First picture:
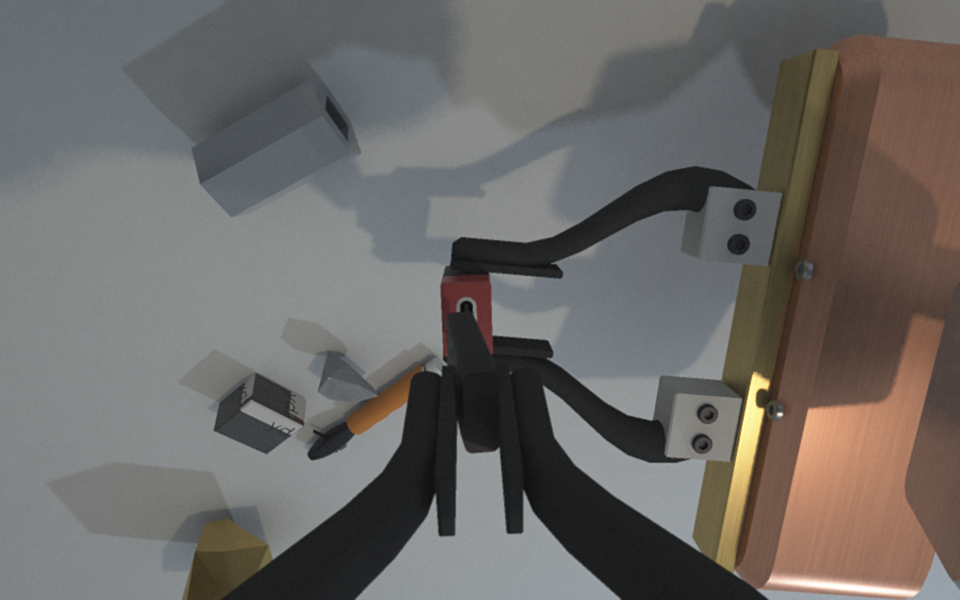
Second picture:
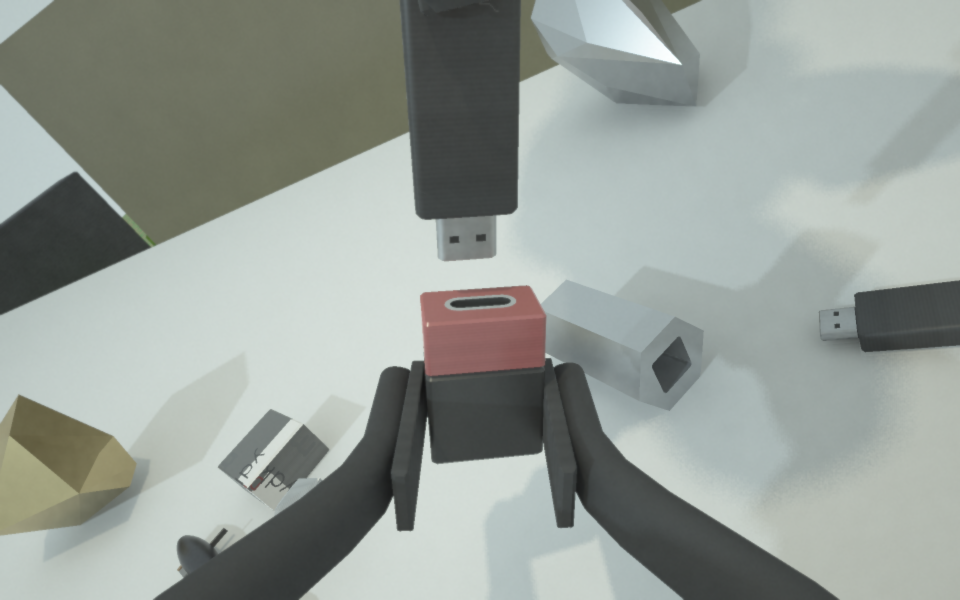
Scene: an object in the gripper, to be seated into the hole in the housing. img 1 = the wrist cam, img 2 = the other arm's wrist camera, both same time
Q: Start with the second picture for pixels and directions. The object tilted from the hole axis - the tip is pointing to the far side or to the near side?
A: far side

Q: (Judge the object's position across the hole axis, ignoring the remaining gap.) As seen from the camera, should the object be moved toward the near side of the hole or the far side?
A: near

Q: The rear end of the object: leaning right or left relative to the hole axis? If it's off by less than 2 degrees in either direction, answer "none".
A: none
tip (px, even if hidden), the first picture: (457, 334)
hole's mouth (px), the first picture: (466, 319)
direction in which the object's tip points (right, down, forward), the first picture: [-0.12, -0.22, 0.97]
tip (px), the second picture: (467, 256)
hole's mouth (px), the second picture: (480, 302)
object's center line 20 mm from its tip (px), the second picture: (462, 111)
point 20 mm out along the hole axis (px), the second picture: (477, 161)
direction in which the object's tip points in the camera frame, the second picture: [0.02, 0.87, 0.50]
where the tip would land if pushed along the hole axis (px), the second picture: (468, 298)
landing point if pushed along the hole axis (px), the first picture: (458, 326)

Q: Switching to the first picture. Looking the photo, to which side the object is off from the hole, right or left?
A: Left

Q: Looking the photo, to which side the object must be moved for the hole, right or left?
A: Right

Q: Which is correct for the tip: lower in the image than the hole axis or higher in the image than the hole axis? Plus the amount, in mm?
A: lower, 2 mm

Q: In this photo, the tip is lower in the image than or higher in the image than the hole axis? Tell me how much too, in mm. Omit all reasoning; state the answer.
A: lower, 2 mm
